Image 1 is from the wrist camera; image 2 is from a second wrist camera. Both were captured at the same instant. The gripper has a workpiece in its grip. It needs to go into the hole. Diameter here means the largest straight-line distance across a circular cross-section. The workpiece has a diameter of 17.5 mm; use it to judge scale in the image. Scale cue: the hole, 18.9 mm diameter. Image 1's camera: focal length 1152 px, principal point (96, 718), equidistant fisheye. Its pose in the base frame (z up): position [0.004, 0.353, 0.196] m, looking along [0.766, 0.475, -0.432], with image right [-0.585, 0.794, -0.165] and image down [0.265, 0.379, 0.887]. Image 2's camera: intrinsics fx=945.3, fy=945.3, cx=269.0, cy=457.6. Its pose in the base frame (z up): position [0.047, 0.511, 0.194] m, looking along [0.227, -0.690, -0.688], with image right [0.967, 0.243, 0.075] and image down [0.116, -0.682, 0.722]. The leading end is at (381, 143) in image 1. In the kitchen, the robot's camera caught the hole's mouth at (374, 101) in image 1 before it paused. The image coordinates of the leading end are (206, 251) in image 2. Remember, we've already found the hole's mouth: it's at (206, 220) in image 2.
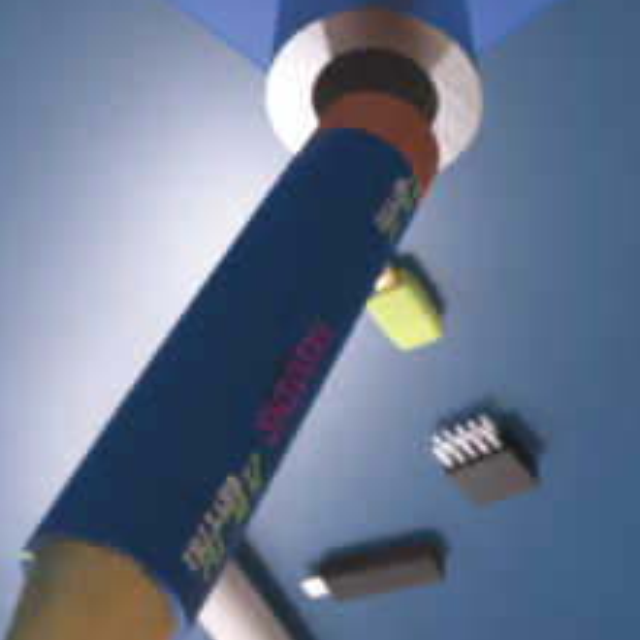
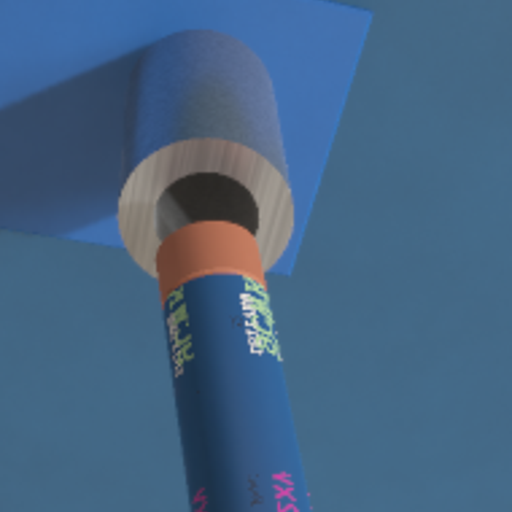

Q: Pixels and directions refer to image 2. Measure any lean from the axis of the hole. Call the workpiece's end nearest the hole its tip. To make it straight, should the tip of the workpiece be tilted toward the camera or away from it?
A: The tip should be tilted 16.5° away from the camera.

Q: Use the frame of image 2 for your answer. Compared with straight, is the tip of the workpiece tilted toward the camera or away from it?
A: The tip is tilted 16.5° toward the camera.

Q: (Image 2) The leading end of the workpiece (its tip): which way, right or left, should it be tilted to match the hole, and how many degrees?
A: Right, 5.3°

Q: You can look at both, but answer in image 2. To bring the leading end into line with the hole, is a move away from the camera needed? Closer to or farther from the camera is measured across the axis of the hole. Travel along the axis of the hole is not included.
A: Yes

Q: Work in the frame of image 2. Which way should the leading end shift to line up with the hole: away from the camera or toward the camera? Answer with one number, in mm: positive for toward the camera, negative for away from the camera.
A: -1

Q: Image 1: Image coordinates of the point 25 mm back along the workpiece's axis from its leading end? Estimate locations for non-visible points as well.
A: (323, 236)

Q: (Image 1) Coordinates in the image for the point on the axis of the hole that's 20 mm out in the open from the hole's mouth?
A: (374, 179)

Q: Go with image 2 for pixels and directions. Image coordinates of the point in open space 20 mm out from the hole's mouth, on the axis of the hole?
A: (210, 287)

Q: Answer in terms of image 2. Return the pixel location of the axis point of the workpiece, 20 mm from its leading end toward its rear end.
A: (223, 349)

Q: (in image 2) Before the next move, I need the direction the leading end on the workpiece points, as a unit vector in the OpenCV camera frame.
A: [-0.16, -0.88, 0.45]

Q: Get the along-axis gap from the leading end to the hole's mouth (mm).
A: 11 mm

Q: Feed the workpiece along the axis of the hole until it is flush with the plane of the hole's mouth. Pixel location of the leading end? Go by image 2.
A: (204, 216)

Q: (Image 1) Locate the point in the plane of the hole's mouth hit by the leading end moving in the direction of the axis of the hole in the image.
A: (380, 102)
